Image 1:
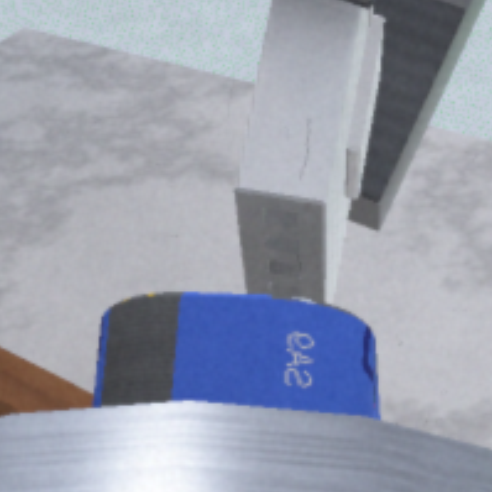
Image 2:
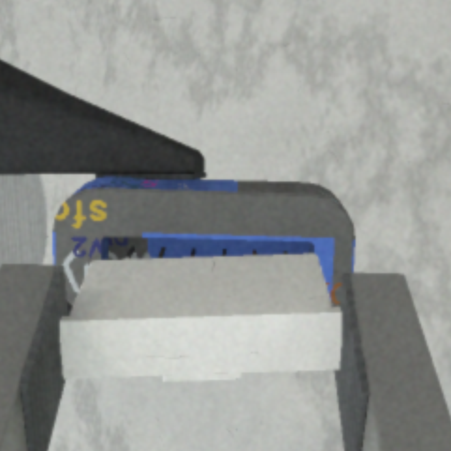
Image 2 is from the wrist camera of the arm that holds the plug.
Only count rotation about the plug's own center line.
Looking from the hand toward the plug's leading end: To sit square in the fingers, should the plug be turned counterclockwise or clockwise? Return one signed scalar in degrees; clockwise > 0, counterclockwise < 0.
3
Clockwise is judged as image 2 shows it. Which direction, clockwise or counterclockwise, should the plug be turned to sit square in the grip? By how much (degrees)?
clockwise, 3°
